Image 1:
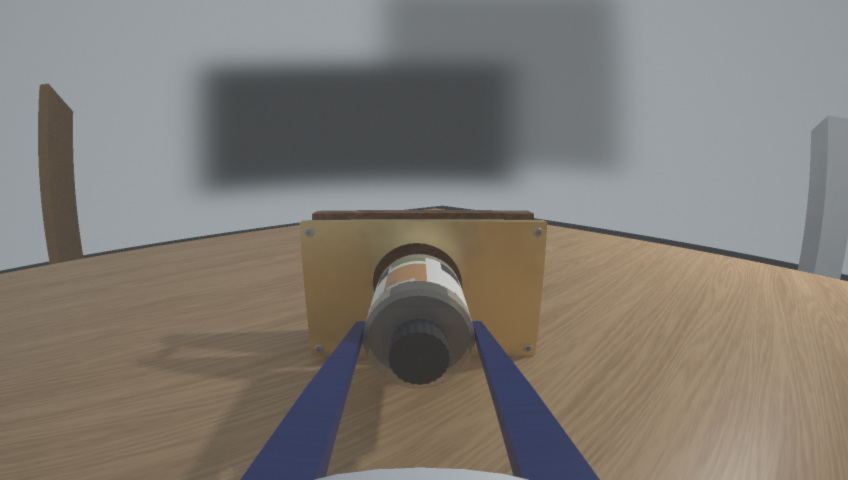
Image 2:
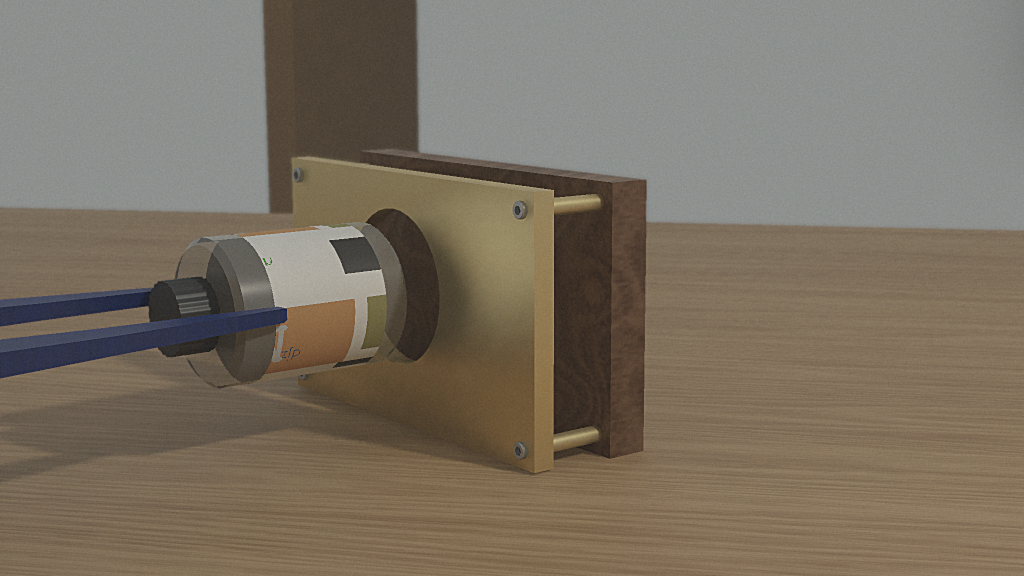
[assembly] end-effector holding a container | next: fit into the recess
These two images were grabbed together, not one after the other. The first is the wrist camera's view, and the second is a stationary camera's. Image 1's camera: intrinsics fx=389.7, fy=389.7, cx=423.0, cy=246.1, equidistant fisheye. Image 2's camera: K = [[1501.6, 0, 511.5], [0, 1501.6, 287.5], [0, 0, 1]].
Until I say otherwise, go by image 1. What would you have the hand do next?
It's lined up and straight, so slide it straight in.
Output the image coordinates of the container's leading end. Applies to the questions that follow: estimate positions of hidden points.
[418, 294]
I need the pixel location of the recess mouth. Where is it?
[416, 287]
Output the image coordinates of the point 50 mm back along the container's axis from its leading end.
[418, 336]
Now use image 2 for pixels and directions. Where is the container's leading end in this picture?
[371, 291]
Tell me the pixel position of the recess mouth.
[394, 286]
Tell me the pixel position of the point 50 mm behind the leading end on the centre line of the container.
[225, 311]
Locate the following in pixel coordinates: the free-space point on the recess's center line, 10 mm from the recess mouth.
[367, 290]
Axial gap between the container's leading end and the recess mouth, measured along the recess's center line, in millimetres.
9 mm
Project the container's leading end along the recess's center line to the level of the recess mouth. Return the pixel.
[396, 288]
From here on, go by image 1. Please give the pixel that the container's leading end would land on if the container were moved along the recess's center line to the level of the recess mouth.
[418, 288]
